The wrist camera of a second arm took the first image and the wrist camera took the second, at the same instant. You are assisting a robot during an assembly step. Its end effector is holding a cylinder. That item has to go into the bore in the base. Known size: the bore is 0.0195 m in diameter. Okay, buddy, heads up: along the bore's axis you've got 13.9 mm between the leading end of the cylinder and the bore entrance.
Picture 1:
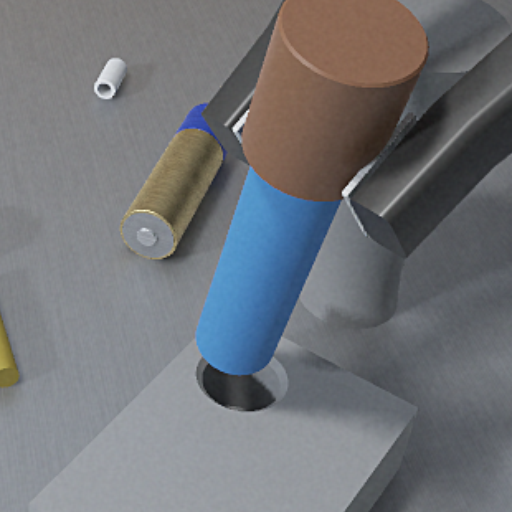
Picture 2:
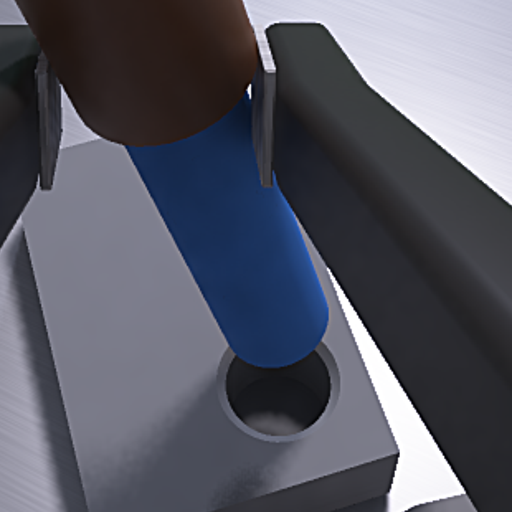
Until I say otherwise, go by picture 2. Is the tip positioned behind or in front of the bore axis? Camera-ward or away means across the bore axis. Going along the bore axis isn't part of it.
behind

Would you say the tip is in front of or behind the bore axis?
behind

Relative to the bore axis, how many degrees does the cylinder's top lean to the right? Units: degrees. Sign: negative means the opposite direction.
-13

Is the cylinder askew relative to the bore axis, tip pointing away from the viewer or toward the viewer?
toward

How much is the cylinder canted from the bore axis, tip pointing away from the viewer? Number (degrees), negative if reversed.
-4
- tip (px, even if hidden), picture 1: (233, 344)
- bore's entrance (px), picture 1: (241, 377)
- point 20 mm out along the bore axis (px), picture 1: (252, 318)
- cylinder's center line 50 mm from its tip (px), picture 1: (283, 214)
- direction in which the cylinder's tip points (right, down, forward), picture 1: [-0.11, 0.62, 0.78]
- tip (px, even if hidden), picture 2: (278, 323)
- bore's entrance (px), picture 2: (278, 381)
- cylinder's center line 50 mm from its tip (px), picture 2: (203, 157)
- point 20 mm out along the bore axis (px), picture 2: (278, 335)
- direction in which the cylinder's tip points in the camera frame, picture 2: [0.26, 0.64, 0.72]
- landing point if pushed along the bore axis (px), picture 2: (277, 355)
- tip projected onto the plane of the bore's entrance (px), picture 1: (226, 385)

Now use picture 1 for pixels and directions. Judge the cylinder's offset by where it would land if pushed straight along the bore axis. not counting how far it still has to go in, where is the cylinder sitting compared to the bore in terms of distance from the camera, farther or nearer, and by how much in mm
nearer, 3.6 mm

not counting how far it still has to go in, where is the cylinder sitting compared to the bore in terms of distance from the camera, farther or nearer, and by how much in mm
nearer, 3.6 mm
